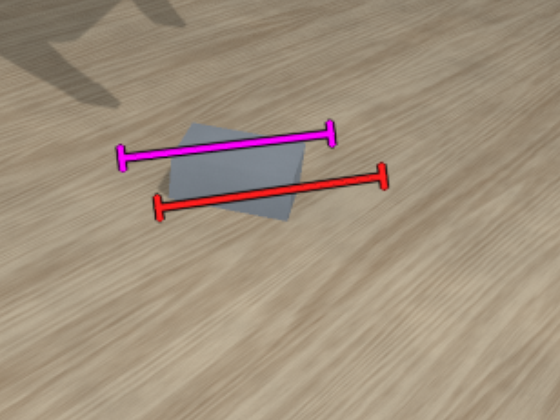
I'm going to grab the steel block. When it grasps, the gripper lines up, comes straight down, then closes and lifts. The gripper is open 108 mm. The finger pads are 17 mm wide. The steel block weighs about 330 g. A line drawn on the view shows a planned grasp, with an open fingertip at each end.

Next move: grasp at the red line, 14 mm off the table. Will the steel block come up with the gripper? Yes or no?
No
